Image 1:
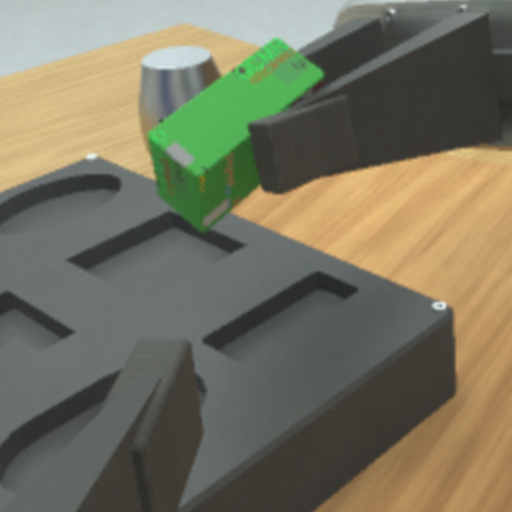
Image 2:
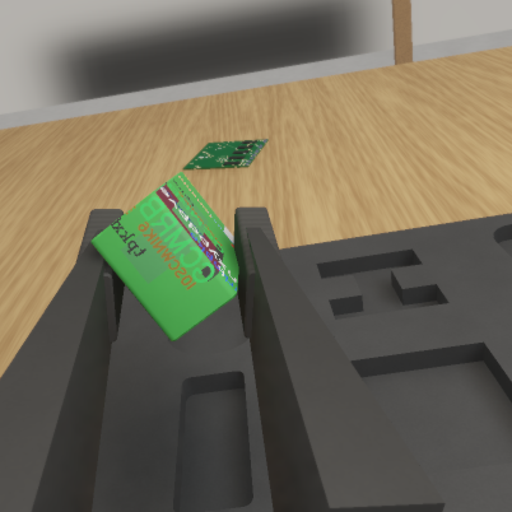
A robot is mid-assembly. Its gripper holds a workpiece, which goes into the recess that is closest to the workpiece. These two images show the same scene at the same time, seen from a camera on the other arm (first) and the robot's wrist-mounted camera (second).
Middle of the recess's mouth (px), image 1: x=283, y=314
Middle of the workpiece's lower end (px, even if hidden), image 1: x=240, y=164
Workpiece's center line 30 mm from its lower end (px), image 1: x=239, y=104
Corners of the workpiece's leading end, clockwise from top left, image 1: x=157, y=194, x=274, y=101, x=318, y=136, x=203, y=232
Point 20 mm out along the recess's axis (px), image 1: x=274, y=264
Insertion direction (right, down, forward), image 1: [0.03, 0.81, 0.58]
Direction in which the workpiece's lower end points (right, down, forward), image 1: [-0.20, 0.41, 0.89]
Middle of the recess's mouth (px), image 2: x=212, y=432
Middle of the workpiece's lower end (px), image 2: x=211, y=287
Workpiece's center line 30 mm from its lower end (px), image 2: x=144, y=203
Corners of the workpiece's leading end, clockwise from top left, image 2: x=194, y=281, x=240, y=246, x=236, y=295, x=173, y=342
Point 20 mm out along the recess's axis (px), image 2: x=201, y=384
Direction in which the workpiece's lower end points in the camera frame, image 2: [0.62, 0.78, 0.08]
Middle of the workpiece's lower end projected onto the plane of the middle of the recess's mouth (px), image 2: x=241, y=430
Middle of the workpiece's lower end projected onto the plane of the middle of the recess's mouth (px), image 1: x=265, y=304
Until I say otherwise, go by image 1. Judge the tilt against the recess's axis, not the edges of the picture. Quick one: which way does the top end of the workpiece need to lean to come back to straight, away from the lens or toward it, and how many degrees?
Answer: Away from the lens, 32.1°
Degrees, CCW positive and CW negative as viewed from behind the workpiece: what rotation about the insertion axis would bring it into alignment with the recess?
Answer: -2.9°
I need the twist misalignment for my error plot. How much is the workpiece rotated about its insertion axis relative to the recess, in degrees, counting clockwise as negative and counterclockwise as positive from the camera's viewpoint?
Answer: 2.9°
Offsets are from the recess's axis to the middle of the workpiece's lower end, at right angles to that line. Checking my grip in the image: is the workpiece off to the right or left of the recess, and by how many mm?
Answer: Left, 5.2 mm
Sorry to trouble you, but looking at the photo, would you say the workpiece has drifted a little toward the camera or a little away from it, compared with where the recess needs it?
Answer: away
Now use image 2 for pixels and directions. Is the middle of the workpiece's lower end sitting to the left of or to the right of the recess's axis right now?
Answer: Right
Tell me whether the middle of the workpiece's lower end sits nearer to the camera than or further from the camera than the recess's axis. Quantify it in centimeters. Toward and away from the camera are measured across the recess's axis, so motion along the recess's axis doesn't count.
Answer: Nearer, 0.17 cm
